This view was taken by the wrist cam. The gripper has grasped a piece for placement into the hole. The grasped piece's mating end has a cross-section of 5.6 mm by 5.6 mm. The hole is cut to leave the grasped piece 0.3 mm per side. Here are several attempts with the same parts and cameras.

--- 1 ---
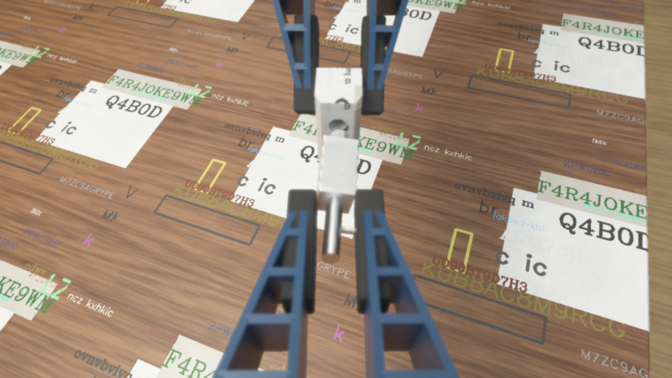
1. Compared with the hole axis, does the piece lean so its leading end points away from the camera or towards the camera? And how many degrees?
towards, 7°
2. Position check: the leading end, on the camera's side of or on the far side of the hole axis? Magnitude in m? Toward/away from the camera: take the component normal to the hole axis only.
camera's side, 0.0015 m
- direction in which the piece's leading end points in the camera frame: [0.06, -0.86, 0.51]

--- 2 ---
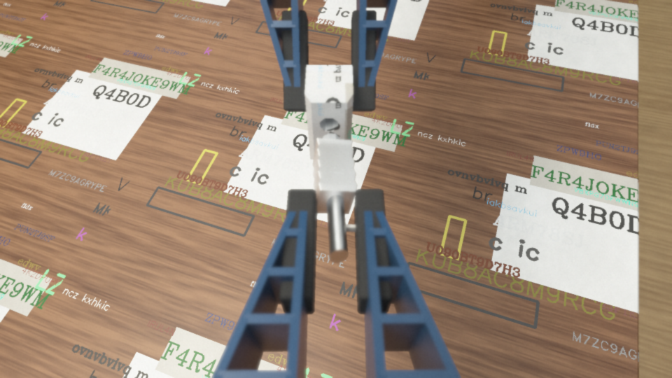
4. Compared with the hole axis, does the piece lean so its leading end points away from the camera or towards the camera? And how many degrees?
0°
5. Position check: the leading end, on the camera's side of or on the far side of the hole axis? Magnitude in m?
far side, 0.0021 m
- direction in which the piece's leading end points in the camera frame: [-0.06, -0.82, 0.58]

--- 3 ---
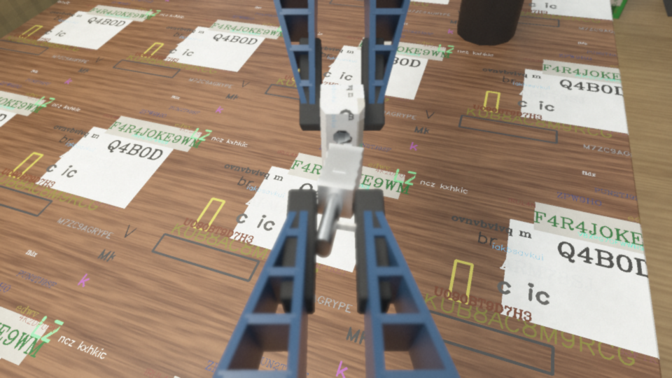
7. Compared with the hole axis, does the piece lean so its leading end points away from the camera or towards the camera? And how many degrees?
away, 1°
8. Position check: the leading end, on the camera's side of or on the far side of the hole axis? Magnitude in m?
camera's side, 0.0008 m
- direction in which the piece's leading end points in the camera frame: [0.19, -0.68, 0.71]

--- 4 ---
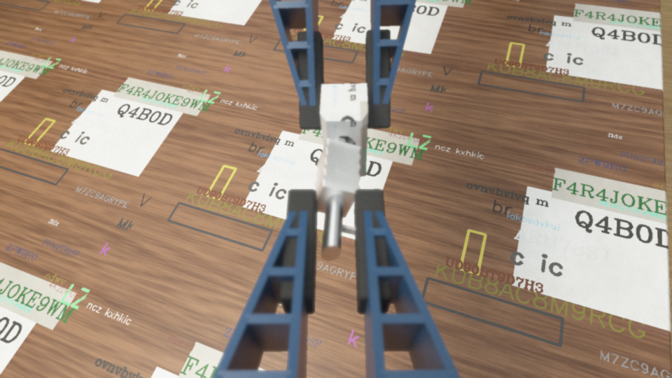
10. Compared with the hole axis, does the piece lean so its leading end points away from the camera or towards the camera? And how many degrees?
away, 3°
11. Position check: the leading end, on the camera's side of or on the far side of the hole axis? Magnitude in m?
far side, 0.0001 m
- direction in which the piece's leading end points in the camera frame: [0.06, -0.76, 0.65]

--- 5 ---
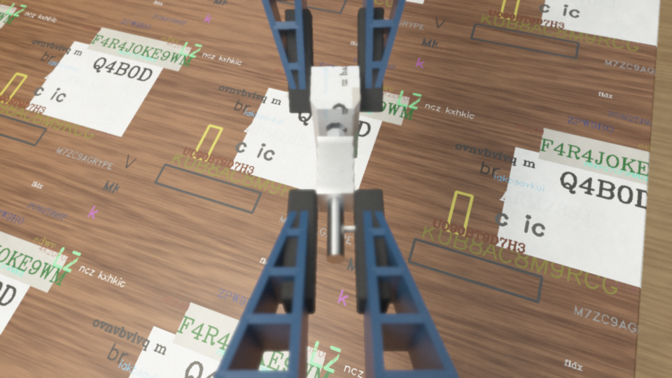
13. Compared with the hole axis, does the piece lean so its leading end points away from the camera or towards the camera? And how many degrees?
0°
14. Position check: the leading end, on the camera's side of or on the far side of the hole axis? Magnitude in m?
0.0000 m
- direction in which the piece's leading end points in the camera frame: [0.00, -0.88, 0.48]

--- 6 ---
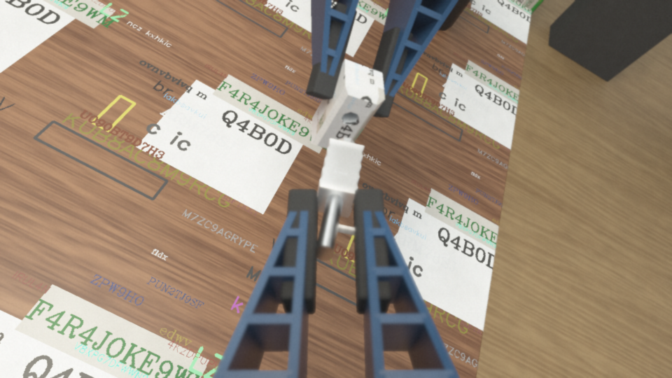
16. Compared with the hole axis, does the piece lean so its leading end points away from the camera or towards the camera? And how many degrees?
away, 5°
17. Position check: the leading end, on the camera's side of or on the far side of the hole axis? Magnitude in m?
camera's side, 0.0032 m
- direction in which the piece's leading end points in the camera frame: [0.16, -0.76, 0.63]

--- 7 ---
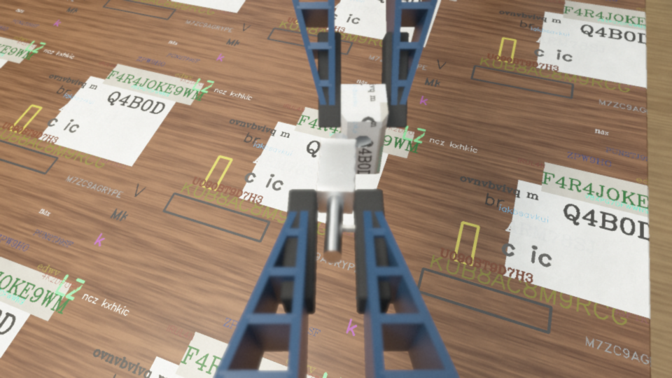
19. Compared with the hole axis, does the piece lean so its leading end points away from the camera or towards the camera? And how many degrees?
towards, 1°
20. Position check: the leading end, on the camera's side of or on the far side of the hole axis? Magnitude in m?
camera's side, 0.0058 m
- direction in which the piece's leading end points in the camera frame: [0.05, -0.82, 0.56]

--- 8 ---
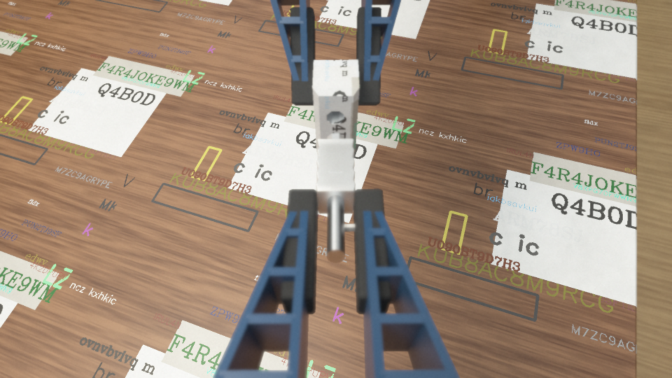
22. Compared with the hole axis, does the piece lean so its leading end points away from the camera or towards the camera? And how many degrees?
0°
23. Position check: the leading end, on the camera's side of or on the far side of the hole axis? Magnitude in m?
0.0000 m
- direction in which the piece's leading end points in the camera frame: [0.00, -0.82, 0.58]
